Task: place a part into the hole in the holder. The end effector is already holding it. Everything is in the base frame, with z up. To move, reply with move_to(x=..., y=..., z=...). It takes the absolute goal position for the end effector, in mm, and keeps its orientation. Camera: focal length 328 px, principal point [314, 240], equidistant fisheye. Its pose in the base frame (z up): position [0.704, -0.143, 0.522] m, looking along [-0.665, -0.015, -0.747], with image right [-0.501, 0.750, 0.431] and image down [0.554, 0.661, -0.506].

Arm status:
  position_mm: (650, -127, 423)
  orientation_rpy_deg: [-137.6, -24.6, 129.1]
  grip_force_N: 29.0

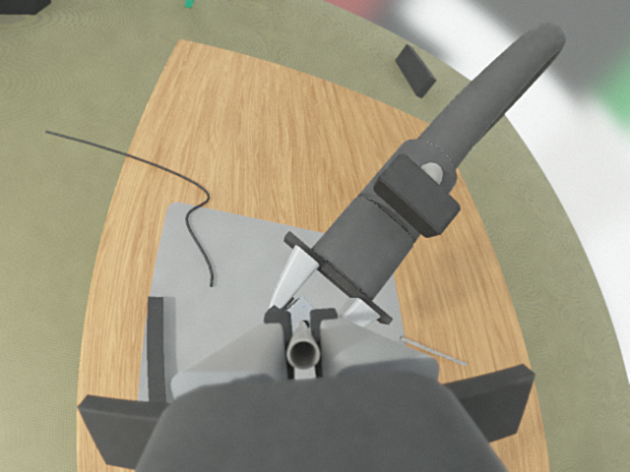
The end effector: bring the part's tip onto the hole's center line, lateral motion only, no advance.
move_to(x=648, y=-125, z=424)
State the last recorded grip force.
29.0 N
